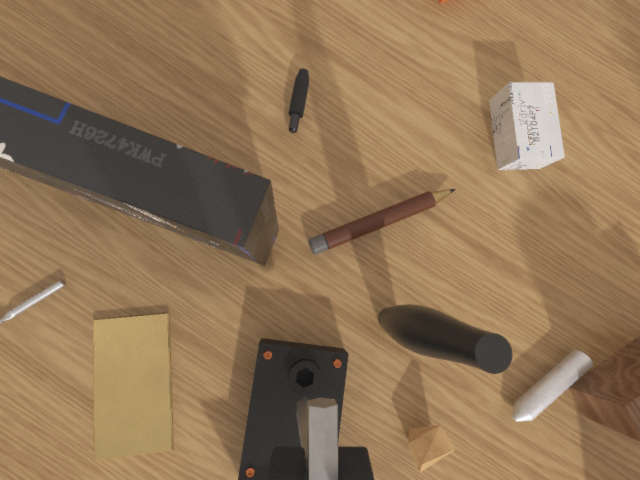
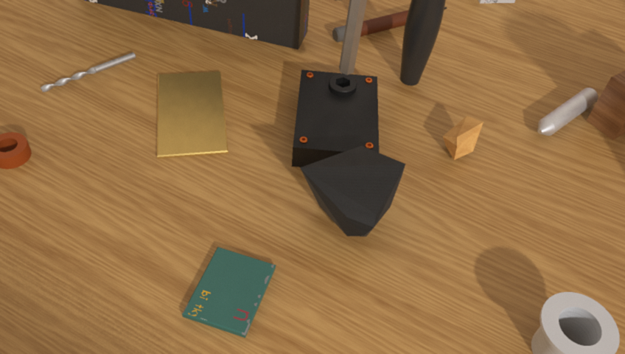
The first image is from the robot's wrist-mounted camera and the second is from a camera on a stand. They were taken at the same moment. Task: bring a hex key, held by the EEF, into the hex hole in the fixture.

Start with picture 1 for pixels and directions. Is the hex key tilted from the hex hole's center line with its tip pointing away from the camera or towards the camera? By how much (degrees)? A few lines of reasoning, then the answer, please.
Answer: Tip at (304, 406)
50 mm back along its center line: (316, 462)
If it were straight, that would be at (312, 461)
The difference has a component of 1.6 px away from the camera
At about 3.38 px/mm, that's 1.6 / 3.38 = 0.5 mm
Its back end leans asin(0.5 / 50) = 1° that way, so its tip points towards the camera
=> 1° towards
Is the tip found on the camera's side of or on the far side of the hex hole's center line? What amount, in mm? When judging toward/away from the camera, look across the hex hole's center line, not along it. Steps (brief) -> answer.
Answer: Picture 1: tip at (304, 406), hex hole at (305, 377)
Picture 2: tip at (346, 70), hex hole at (343, 82)
Let g be the gap along the axis, d the offset away from picture 1's camera, and s the offset to the right in picture 1
s ≈ -2.3 mm
In picture 1 it looks 12.1 mm out along the axis: 0.25 g + 0.97 d + 0.02 s = 12.1
In picture 2 it looks 6.8 mm out along the axis: 0.77 g - 0.59 d + 0.23 s = 6.8
Solving: g = 16.0 mm, d = 8.4 mm
=> 8.4 mm to the far side
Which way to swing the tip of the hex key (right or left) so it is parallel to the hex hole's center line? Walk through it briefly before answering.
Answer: Tip at (304, 406)
50 mm back along its center line: (316, 462)
If it were straight, that would be at (312, 461)
The difference has a component of 4.3 px right
At about 3.21 px/mm, that's 4.3 / 3.21 = 1.3 mm
Its back end leans asin(1.3 / 50) = 1° that way, so its tip points left
=> Right
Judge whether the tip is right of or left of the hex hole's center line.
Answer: Left
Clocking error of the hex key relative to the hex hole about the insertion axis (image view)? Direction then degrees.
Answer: CCW 8 deg
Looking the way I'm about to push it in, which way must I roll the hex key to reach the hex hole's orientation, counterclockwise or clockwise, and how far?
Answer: Clockwise, 8°.
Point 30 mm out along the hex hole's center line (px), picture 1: (308, 396)
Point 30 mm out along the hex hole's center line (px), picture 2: (348, 40)
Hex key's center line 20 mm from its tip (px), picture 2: (351, 41)
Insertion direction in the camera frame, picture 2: [-0.07, 0.65, 0.75]
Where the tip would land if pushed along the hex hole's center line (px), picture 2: (343, 91)
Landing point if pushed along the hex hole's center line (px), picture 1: (303, 396)
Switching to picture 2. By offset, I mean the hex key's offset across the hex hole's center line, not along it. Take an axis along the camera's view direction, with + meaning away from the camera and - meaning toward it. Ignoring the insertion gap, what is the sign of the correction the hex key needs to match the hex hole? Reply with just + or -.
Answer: +
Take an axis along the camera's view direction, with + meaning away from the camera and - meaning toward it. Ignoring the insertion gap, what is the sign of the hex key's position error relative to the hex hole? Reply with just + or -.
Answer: -
